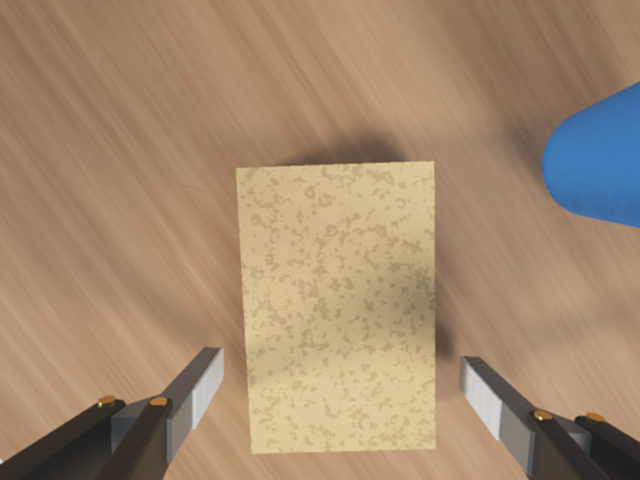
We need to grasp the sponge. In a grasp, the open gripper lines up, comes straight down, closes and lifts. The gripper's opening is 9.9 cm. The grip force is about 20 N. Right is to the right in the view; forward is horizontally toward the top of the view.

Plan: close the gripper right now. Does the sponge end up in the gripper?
Yes.
